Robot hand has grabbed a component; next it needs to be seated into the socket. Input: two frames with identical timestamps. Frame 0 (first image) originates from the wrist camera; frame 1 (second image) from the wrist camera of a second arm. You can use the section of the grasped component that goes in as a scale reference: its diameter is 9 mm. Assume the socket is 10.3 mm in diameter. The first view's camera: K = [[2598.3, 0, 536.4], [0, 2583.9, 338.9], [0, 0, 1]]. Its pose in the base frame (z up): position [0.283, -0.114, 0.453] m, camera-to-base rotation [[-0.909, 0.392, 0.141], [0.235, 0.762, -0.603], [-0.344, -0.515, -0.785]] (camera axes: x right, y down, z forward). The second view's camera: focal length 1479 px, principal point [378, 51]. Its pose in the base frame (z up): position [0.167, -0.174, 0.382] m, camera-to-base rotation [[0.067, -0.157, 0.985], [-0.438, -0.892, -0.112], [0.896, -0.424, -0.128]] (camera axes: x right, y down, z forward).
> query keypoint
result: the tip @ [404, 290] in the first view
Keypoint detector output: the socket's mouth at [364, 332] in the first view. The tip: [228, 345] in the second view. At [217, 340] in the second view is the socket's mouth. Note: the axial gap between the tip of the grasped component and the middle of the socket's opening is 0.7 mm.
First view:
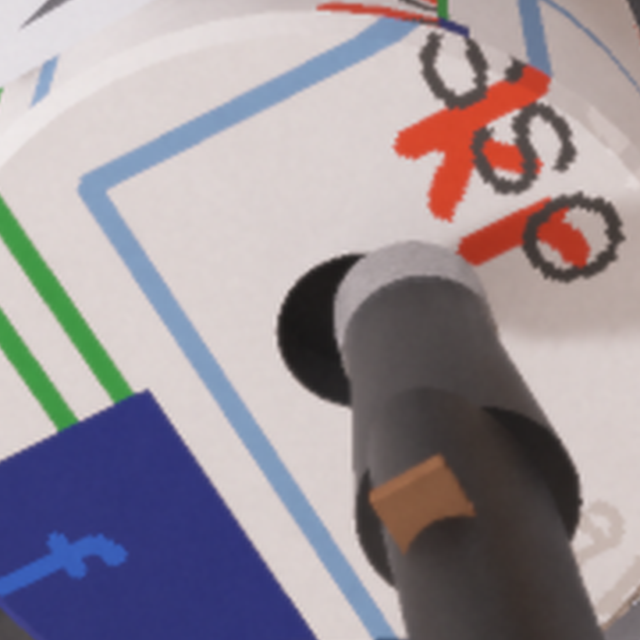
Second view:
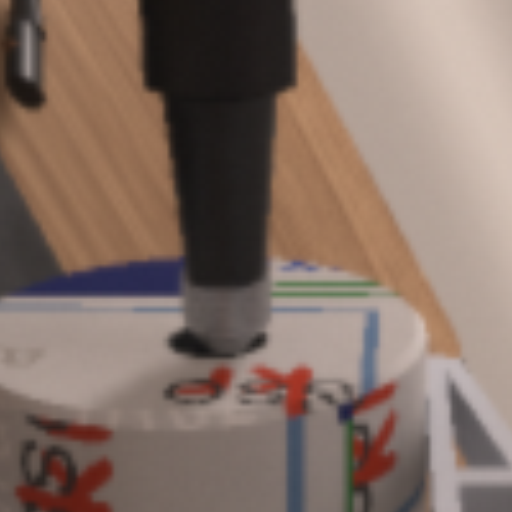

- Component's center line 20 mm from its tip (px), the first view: [448, 438]
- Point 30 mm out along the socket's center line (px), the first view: [368, 601]
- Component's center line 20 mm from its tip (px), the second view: [222, 162]
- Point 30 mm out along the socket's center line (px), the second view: [213, 58]
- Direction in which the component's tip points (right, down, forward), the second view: [0.00, 0.96, 0.27]
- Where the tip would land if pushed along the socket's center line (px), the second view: [228, 352]
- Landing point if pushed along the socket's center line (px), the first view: [403, 285]
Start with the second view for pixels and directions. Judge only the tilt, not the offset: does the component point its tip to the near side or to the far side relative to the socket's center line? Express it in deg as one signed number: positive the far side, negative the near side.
+6
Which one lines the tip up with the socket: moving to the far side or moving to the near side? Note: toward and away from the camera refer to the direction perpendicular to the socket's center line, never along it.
Far side
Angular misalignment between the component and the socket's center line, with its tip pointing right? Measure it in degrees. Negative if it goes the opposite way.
+1
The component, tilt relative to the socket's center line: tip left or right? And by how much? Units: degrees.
Right, 1°
